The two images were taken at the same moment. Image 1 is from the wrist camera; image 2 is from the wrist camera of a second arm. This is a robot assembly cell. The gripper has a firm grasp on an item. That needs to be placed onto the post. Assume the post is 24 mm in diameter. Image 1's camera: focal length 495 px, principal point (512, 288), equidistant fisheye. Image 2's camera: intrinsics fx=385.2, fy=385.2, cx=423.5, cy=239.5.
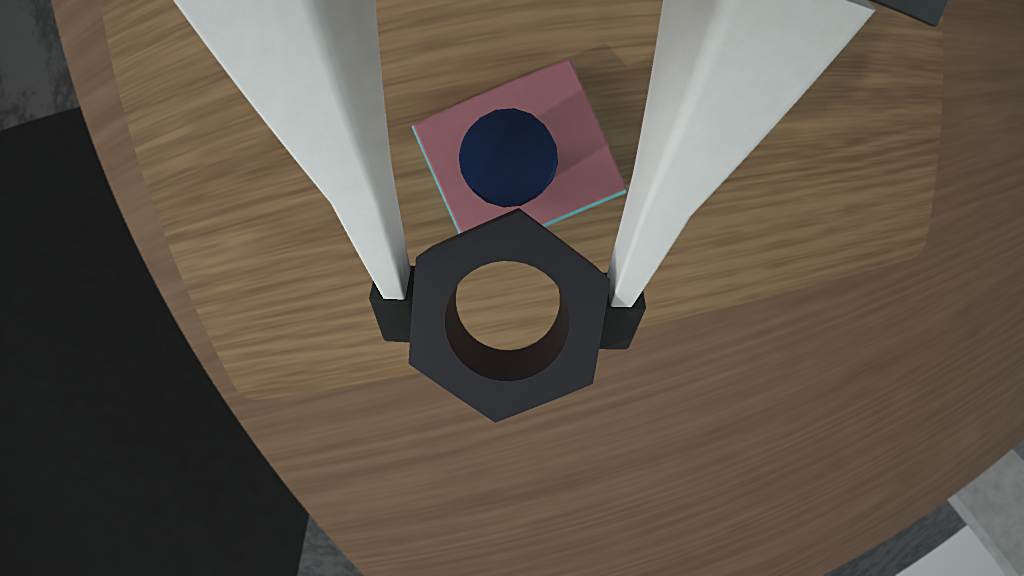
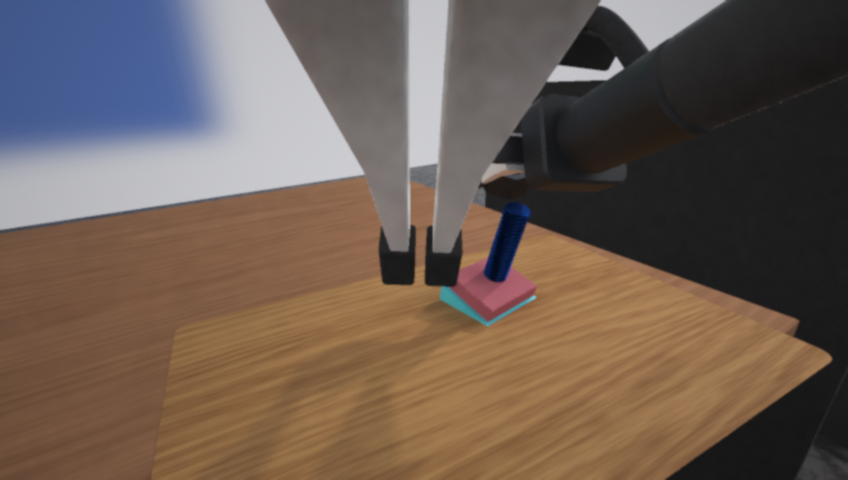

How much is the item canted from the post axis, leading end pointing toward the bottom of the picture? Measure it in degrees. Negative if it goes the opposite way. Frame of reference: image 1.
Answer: 0
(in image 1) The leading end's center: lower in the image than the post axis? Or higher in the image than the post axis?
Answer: Lower
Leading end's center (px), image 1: (507, 300)
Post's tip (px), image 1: (508, 157)
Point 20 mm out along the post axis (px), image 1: (507, 150)
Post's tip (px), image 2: (517, 208)
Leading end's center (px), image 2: (501, 188)
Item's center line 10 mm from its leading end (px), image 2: (504, 178)
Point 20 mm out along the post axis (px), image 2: (524, 187)
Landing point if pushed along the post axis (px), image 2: (501, 189)
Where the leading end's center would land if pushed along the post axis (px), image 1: (507, 299)
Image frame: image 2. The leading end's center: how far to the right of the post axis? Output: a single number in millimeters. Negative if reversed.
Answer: -19.0
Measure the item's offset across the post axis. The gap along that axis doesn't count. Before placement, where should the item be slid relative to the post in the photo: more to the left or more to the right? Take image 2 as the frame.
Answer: It should be slid more to the right.
